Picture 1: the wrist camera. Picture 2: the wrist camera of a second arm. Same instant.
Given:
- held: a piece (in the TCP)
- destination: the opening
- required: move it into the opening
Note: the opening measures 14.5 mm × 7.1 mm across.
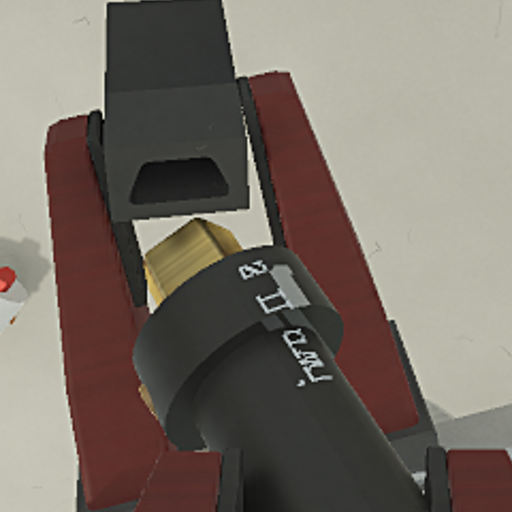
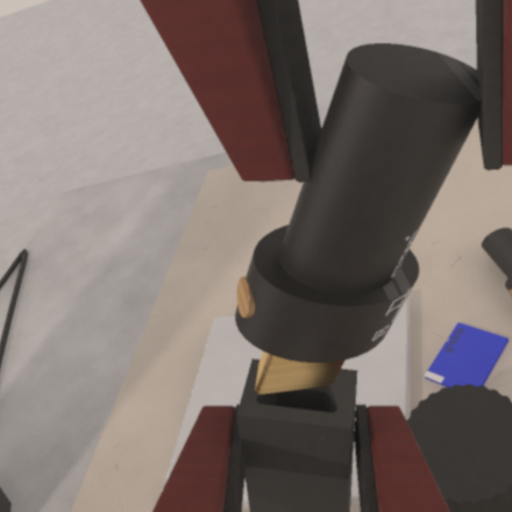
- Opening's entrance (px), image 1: (178, 180)
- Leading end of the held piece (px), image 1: (180, 248)
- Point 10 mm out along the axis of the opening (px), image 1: (182, 221)
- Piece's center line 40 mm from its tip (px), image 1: (301, 455)
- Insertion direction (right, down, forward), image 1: [-0.18, -0.47, 0.86]
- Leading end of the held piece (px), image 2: (290, 374)
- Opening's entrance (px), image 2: (298, 391)
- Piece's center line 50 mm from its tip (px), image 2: (399, 121)
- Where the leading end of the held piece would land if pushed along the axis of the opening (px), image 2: (292, 411)
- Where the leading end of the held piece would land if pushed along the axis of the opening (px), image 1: (177, 205)
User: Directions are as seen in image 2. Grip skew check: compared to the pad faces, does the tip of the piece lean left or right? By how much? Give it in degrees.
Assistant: Left, 26 degrees
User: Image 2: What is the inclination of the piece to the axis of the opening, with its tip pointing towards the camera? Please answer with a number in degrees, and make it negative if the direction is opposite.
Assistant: -4
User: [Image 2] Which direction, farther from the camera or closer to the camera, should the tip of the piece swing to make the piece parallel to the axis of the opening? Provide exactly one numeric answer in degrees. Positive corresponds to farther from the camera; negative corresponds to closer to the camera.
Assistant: -4
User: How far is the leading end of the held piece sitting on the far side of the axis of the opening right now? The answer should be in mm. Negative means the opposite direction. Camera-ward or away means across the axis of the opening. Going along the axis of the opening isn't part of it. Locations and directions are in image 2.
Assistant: -4.1
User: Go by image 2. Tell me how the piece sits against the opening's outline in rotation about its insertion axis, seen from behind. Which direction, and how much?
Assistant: Counterclockwise, 27 degrees
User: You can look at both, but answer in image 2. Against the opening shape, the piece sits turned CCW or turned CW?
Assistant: CCW
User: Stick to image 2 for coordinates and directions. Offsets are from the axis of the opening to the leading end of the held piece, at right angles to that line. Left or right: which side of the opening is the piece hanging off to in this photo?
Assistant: left
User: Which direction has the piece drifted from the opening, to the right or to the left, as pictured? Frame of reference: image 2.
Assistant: It has drifted to the left.
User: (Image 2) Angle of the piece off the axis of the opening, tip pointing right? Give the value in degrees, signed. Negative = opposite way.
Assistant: -16
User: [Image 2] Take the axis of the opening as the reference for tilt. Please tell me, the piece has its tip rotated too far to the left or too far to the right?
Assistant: Too far to the left.
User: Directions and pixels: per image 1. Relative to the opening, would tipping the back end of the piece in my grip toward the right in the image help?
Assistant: No
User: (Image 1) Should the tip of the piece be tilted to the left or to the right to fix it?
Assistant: The tip should be tilted to the right.
